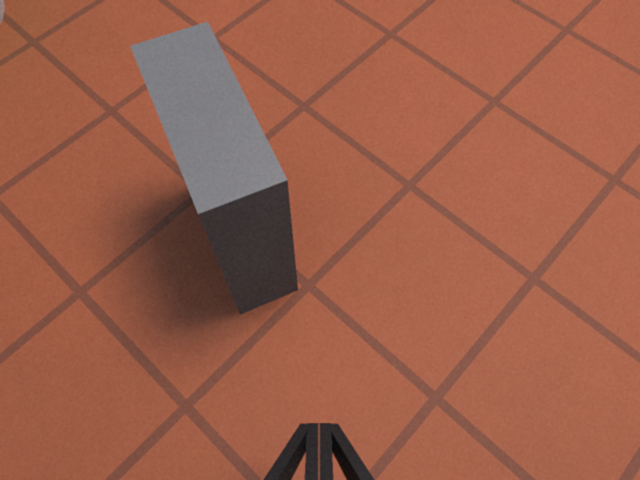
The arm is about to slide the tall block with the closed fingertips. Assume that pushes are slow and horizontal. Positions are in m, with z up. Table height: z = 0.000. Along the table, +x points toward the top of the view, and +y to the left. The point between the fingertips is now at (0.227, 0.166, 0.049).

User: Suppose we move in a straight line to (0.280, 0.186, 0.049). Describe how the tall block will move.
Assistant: It slides along with almost no turn.
